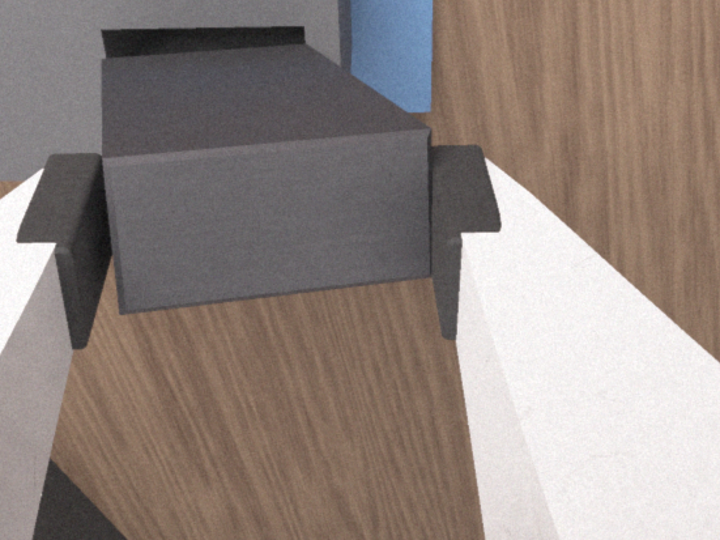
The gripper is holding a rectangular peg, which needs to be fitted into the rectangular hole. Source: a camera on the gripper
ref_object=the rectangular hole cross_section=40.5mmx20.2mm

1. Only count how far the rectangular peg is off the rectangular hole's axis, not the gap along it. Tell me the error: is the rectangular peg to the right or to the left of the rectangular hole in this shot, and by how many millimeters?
To the right, 1.7 millimeters
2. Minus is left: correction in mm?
-1.7 mm
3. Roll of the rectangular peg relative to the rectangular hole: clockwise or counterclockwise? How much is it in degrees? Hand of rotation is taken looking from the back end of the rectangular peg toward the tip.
2° clockwise
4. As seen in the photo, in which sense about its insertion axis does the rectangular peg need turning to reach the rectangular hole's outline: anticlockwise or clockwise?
anticlockwise
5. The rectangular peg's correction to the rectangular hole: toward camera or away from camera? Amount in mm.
Toward camera, 1.2 mm.
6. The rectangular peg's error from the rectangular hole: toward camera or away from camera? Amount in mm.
Away from camera, 1.2 mm.
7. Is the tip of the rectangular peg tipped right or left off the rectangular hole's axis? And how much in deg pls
8° left
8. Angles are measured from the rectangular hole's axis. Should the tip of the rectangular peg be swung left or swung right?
It should be swung right.
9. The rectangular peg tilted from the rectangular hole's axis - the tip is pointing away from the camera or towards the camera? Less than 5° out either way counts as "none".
Away
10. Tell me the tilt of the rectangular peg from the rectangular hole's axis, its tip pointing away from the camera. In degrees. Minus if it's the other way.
25
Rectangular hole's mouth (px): (207, 71)
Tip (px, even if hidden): (209, 100)
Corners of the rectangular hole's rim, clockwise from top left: (100, 29), (304, 25), (310, 112), (117, 115)
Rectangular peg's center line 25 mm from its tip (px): (223, 125)
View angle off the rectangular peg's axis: 11°
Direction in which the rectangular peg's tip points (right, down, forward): [-0.22, -0.26, 0.94]
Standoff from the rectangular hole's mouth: 8.2 mm
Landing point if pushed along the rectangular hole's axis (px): (214, 78)
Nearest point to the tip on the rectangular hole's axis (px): (202, 93)
